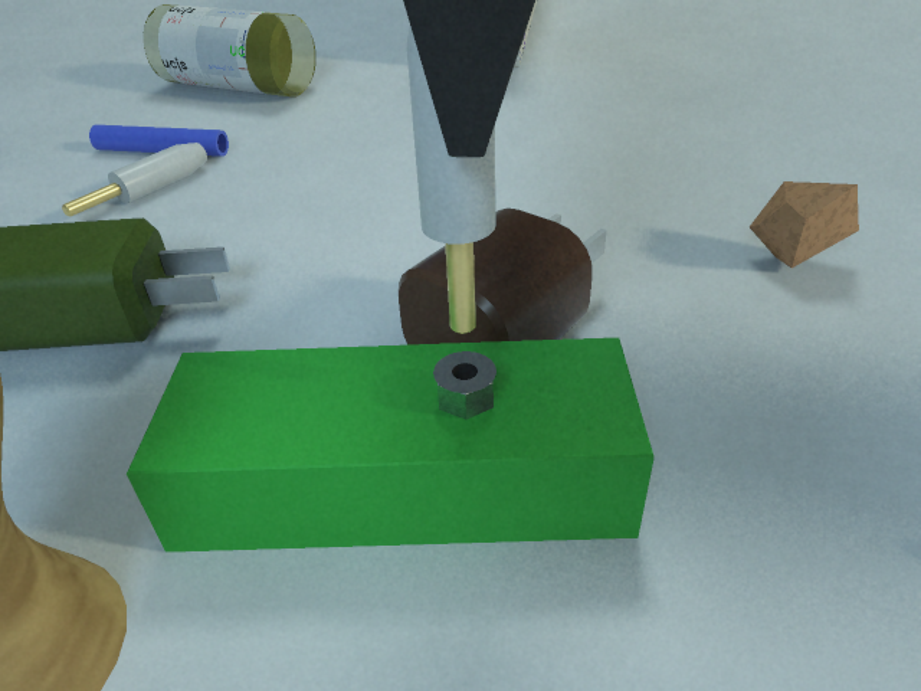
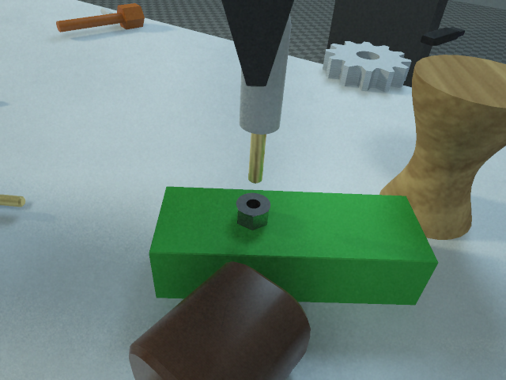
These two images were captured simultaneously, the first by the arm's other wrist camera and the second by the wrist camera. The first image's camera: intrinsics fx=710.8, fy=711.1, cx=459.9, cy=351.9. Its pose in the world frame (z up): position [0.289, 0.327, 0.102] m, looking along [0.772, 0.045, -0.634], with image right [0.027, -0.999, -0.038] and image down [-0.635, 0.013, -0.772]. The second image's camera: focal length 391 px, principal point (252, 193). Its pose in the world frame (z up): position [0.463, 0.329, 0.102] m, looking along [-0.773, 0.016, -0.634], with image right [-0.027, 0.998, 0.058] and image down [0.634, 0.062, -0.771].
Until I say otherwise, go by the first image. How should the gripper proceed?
It's lined up and straight, so guide it straight in.
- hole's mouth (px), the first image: (464, 371)
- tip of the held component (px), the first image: (463, 328)
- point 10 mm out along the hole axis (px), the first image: (462, 322)
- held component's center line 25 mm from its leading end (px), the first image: (456, 177)
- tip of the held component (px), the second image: (255, 180)
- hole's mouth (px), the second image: (253, 203)
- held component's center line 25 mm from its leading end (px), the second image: (261, 98)
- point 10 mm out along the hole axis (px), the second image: (255, 176)
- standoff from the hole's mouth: 8.8 mm
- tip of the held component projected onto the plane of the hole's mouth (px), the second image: (253, 204)
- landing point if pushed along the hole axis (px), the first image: (465, 371)
